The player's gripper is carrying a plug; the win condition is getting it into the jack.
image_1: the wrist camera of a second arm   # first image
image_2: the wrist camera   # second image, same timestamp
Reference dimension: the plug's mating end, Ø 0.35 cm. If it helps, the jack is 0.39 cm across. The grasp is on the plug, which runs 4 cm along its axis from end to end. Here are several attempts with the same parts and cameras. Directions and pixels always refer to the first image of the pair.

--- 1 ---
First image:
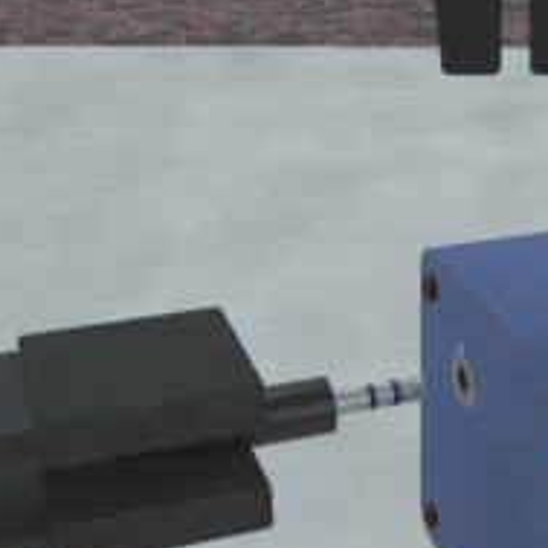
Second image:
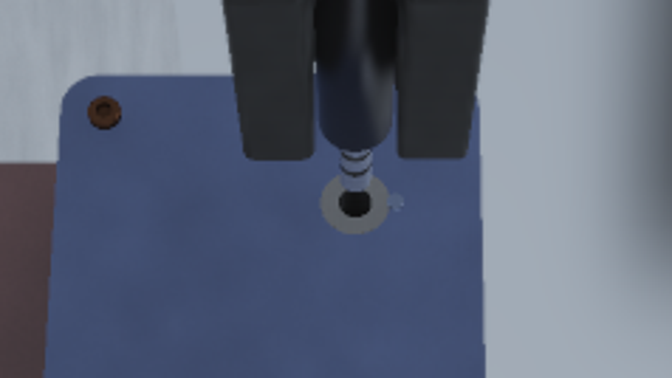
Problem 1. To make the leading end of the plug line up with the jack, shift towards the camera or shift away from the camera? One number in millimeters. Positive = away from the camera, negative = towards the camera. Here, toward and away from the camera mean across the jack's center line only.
0
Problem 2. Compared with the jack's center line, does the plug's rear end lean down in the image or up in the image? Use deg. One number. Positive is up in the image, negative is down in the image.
0.0
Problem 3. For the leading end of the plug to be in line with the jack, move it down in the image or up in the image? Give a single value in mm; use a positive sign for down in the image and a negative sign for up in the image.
0
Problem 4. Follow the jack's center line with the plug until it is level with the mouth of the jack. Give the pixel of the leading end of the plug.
(462, 380)

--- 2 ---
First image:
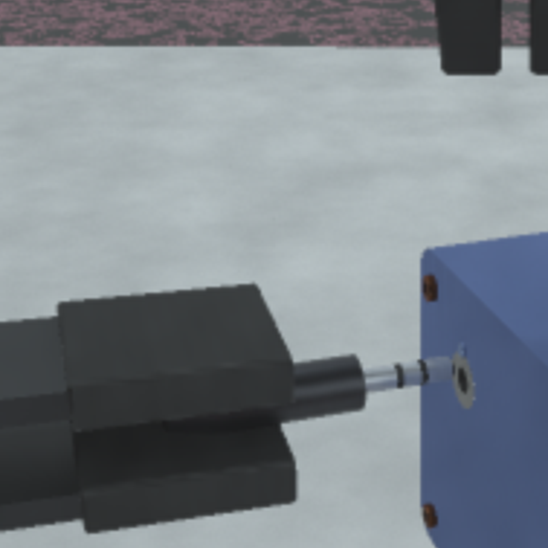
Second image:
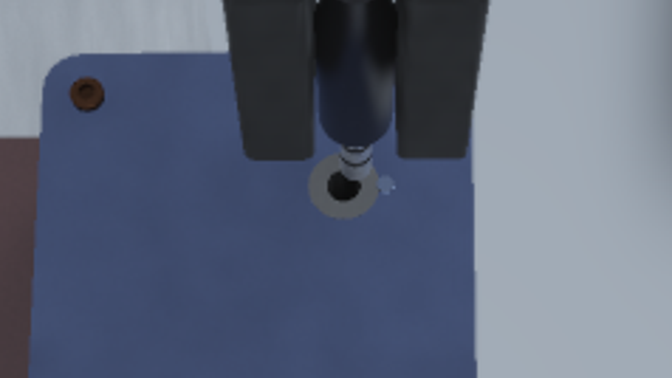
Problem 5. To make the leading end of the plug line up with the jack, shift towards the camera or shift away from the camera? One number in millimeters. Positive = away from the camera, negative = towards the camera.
-1
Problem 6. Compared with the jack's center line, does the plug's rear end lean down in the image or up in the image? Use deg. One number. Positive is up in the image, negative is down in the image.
1.0
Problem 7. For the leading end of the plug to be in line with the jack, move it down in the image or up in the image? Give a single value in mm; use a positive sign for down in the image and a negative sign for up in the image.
2
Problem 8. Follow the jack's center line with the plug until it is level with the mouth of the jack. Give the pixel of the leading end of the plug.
(458, 366)

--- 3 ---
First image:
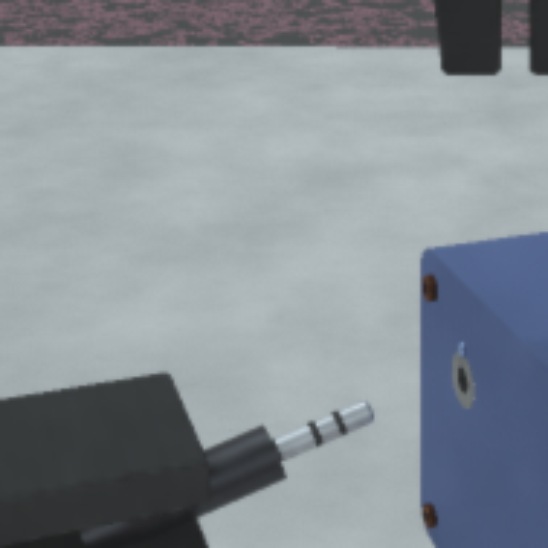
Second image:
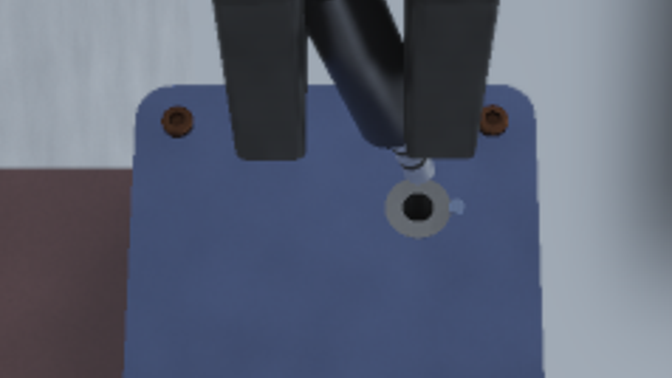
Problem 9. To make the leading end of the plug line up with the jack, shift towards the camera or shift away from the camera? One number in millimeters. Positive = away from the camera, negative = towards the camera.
2
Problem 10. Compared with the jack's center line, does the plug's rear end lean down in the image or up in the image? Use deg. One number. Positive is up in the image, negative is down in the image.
-13.2
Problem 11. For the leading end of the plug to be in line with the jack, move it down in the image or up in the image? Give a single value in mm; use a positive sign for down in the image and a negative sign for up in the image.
-2
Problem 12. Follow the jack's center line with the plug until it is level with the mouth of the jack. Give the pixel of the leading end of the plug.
(470, 391)
